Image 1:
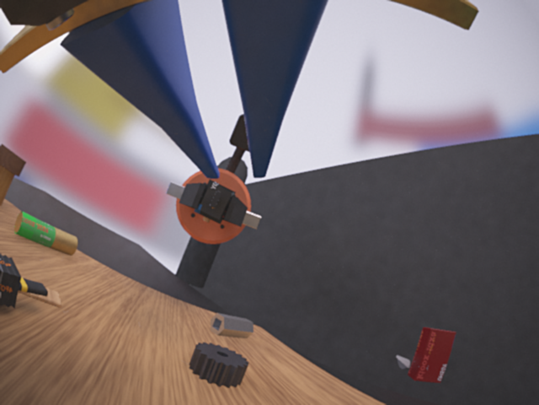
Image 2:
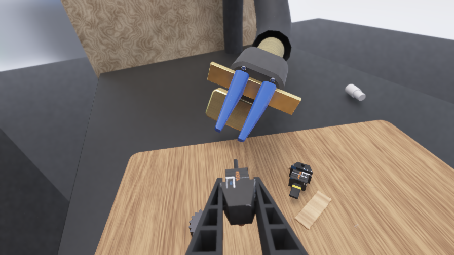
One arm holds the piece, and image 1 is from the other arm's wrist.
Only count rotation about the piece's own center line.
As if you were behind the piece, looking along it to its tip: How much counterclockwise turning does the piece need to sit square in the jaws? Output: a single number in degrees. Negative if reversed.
-5
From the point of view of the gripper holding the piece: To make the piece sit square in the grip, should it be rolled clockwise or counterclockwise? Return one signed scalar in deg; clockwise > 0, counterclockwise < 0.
5
